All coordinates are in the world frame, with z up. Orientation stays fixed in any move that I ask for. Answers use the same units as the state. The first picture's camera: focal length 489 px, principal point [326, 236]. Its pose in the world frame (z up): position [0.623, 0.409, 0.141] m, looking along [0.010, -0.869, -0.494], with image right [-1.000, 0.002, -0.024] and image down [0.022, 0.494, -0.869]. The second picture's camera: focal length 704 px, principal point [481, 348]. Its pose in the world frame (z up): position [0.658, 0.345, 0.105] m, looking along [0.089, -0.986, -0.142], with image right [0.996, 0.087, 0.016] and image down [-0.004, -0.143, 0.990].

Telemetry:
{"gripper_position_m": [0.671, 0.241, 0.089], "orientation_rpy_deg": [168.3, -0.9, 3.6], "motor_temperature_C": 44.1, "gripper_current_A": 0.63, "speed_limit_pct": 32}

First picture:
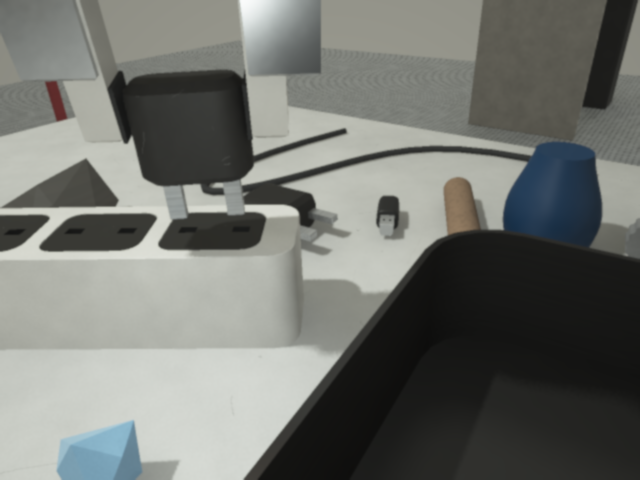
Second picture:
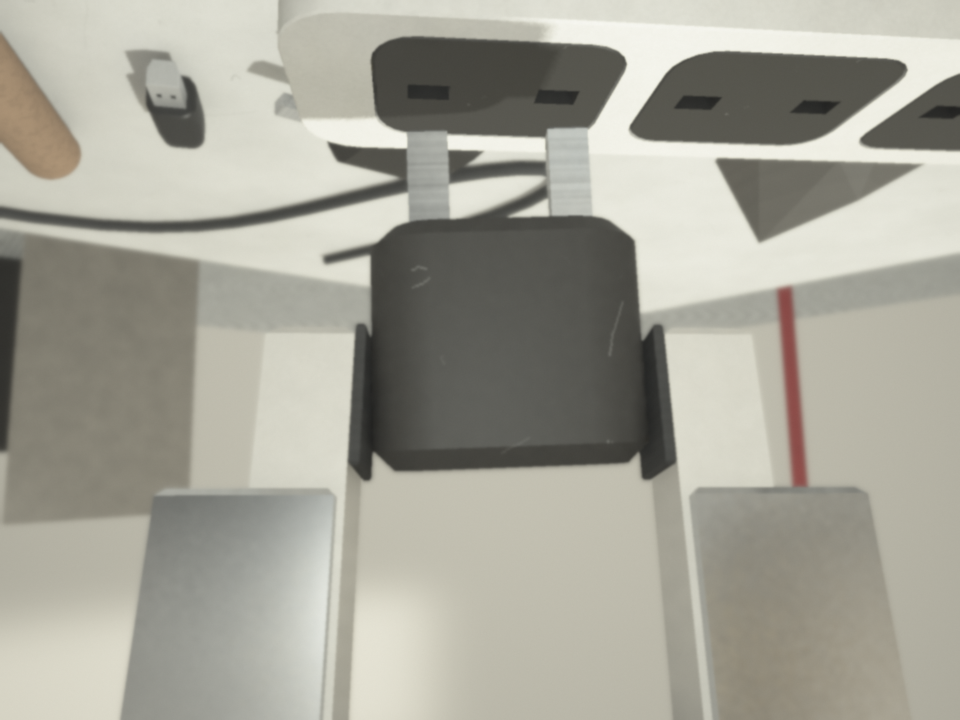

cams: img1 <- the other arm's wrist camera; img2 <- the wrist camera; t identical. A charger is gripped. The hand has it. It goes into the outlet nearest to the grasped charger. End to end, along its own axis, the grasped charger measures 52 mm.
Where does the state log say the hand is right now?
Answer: [0.671, 0.241, 0.089]

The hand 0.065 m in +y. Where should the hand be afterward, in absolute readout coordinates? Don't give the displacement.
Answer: [0.671, 0.306, 0.089]

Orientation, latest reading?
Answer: [168.3, -0.9, 3.6]

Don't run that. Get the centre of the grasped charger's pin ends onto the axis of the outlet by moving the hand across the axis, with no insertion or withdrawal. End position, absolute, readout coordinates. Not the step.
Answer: [0.671, 0.234, 0.089]
